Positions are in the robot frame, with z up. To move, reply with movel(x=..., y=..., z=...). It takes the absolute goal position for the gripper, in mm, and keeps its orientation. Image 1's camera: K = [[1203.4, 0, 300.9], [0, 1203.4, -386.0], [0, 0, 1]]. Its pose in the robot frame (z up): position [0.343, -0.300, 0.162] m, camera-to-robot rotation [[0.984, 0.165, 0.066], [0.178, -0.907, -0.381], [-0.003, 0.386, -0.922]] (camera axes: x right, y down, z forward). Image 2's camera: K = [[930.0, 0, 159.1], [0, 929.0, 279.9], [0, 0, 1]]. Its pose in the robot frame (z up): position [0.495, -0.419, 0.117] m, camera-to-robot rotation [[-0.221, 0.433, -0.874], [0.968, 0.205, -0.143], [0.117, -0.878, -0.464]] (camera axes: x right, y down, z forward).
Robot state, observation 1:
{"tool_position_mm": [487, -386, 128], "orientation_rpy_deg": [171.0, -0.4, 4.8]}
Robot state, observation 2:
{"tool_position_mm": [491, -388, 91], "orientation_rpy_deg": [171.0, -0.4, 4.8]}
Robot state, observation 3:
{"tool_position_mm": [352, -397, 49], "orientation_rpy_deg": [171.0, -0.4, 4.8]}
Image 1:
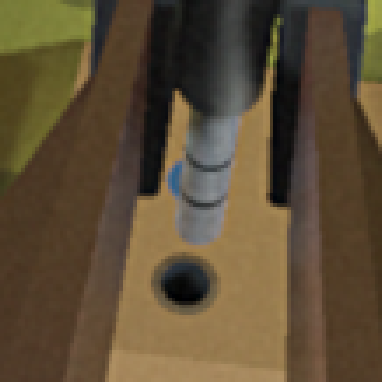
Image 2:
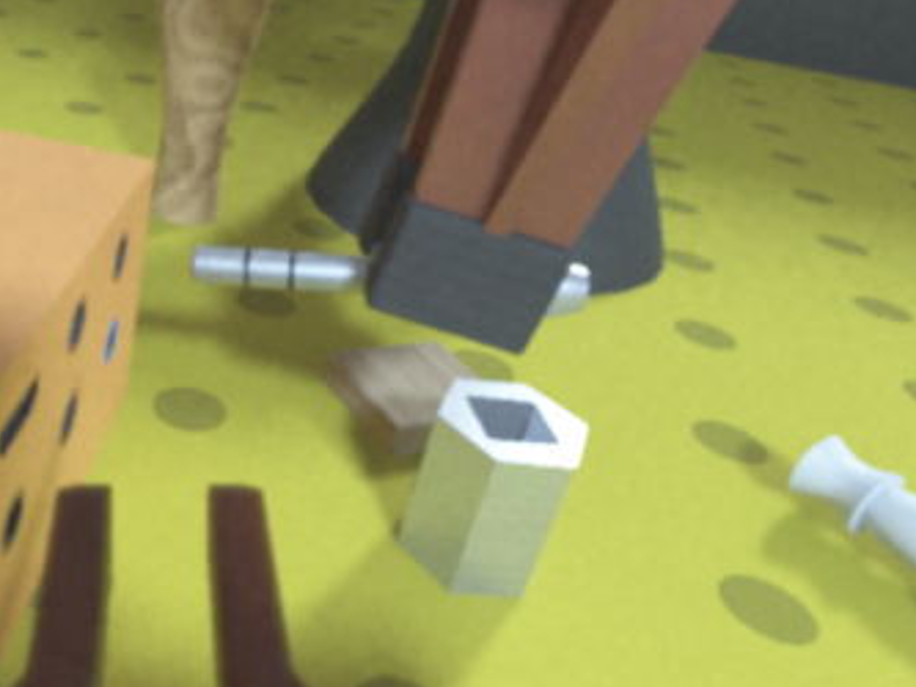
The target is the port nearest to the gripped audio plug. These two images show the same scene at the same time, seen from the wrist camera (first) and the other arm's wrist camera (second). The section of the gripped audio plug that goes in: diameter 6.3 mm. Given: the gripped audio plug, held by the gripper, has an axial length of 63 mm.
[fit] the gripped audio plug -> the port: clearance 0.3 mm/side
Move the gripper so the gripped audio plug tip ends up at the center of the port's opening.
movel(x=352, y=-410, z=48)
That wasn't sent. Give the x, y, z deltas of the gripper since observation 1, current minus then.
[-135, -11, -79]
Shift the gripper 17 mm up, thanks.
movel(x=352, y=-397, z=66)
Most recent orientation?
[171.0, -0.4, 4.8]
